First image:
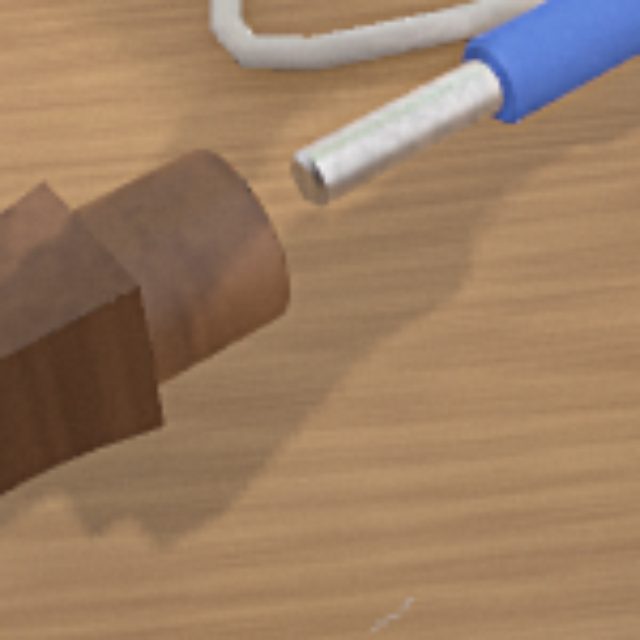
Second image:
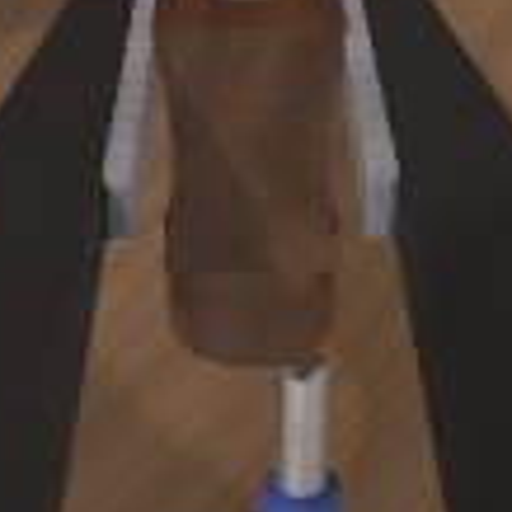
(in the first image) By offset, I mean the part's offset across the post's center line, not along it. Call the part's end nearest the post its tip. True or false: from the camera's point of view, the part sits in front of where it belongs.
True
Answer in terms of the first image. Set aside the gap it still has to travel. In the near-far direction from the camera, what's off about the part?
It's too near the camera.
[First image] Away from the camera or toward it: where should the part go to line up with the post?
Away from it
